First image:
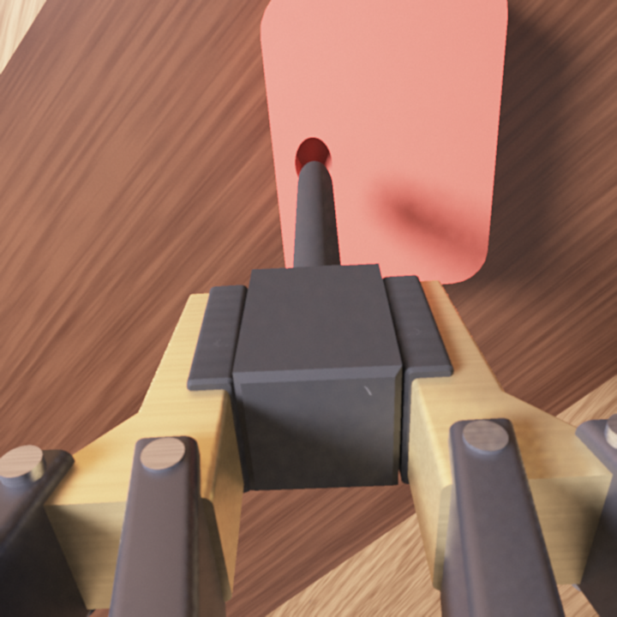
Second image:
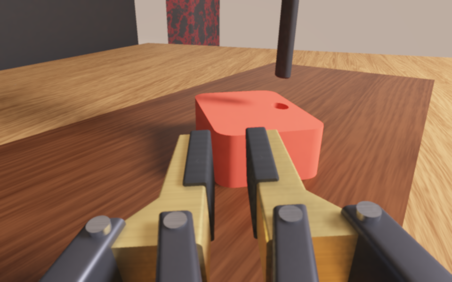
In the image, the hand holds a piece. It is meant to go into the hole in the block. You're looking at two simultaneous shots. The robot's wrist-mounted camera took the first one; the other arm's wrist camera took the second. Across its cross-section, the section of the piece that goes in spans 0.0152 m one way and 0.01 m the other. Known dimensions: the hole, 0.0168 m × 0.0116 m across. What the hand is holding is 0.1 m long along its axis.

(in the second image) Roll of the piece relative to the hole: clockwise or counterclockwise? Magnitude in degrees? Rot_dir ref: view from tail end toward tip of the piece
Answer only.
Clockwise, 1.3 deg
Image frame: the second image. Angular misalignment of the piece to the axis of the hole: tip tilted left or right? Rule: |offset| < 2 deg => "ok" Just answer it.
ok
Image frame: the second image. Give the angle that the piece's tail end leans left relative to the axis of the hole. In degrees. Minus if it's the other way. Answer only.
-1.1
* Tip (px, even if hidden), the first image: (315, 187)
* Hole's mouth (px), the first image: (313, 164)
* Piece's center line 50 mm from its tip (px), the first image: (317, 268)
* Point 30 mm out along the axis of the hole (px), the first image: (316, 198)
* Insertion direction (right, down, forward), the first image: [-0.02, -0.51, 0.86]
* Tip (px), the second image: (282, 76)
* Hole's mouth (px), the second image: (279, 105)
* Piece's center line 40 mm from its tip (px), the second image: (288, 14)
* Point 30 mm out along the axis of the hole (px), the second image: (283, 63)
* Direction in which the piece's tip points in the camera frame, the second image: [-0.03, 0.92, 0.39]
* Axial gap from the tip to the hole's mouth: 21.0 mm
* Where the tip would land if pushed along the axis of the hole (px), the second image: (279, 105)
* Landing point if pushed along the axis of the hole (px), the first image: (313, 164)
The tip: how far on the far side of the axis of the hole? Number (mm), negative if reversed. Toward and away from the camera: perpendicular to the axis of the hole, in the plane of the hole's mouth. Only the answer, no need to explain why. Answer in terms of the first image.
0.1
